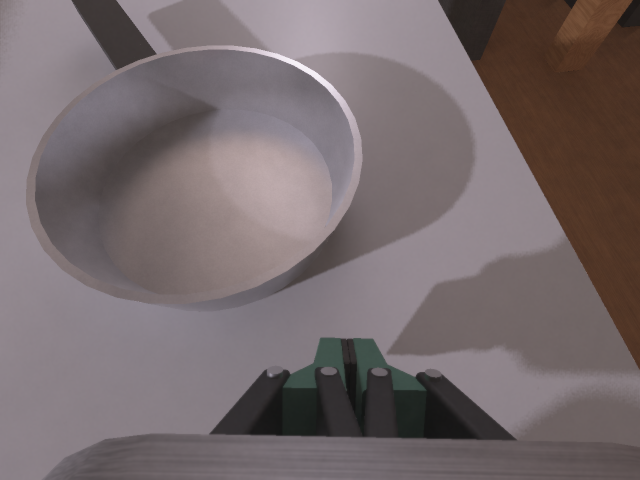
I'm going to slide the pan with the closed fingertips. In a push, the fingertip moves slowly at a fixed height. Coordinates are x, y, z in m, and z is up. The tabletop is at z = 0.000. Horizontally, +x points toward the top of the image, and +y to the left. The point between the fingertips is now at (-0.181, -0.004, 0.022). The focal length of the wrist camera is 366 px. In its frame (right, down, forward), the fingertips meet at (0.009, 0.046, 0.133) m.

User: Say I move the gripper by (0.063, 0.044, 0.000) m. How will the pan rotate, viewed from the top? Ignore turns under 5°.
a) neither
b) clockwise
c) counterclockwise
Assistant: a

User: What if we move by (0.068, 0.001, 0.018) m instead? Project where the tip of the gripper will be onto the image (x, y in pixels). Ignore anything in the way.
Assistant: (340, 184)
